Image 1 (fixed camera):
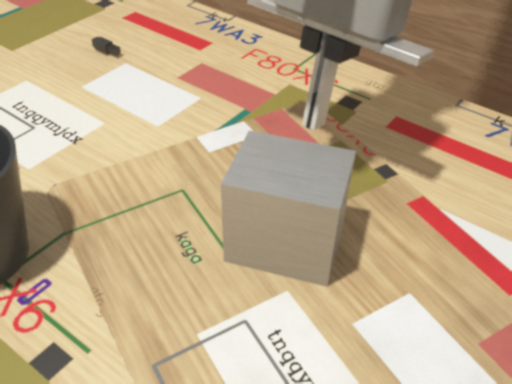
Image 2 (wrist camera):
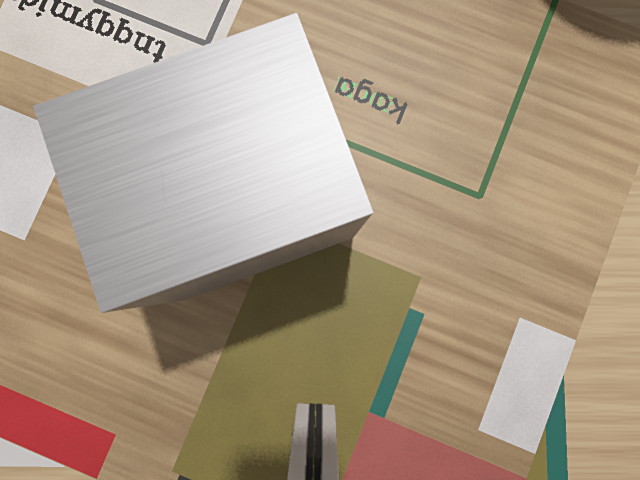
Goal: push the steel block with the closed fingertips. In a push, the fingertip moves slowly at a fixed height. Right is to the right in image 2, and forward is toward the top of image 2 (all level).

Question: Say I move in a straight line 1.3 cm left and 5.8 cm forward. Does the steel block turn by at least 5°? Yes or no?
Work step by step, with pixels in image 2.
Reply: The push goes from (314, 428) to (269, 224).
In image 2, it goes mostly up.
The center of mass is at (228, 186). Projected to the push's height, it's at (221, 178).
The push's line passes right of the center of mass.
Pushing up, right of the center of mass, turns it counterclockwise.
Answer: Yes

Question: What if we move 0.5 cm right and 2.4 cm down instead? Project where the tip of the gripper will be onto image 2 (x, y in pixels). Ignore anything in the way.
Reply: (329, 405)

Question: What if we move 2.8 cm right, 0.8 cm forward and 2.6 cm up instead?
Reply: (434, 425)
